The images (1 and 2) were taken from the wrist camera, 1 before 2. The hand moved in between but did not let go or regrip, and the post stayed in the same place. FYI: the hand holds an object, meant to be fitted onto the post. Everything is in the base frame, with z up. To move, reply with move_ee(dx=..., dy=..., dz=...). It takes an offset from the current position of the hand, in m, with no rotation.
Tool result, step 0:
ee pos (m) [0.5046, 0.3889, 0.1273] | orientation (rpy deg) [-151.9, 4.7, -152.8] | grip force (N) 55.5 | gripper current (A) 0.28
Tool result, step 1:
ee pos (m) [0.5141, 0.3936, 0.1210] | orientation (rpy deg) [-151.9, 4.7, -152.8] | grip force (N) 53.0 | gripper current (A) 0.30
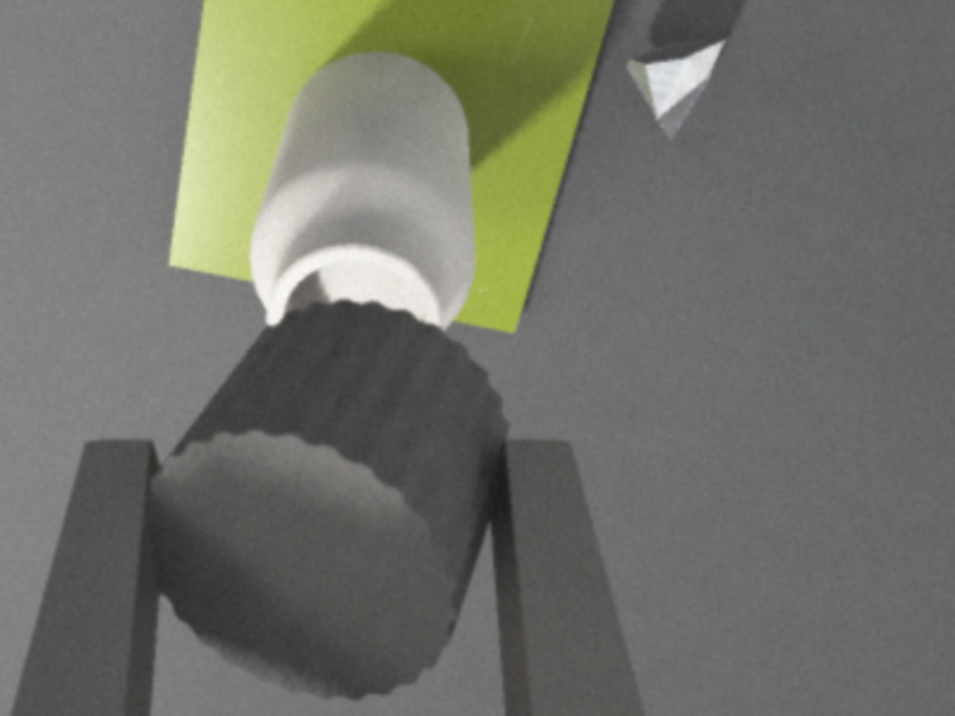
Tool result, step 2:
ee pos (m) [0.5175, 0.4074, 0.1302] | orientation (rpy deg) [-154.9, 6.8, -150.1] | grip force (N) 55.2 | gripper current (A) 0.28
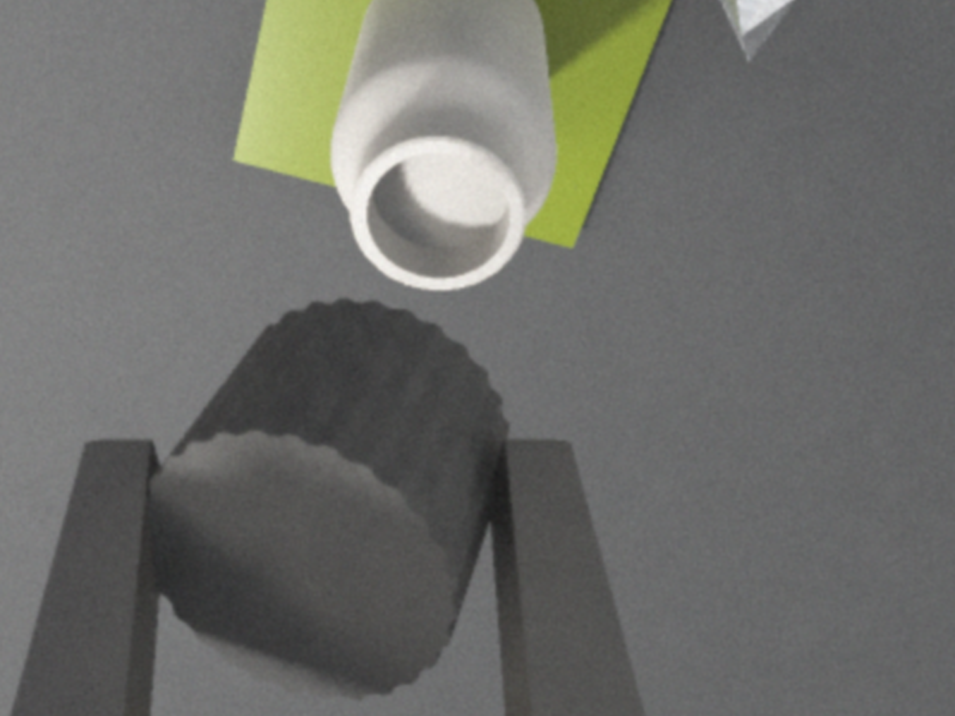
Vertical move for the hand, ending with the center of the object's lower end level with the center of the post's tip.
move_ee(dx=0.0000, dy=0.0000, dz=-0.0443)
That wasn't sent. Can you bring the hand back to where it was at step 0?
move_ee(dx=-0.0129, dy=-0.0185, dz=-0.0029)
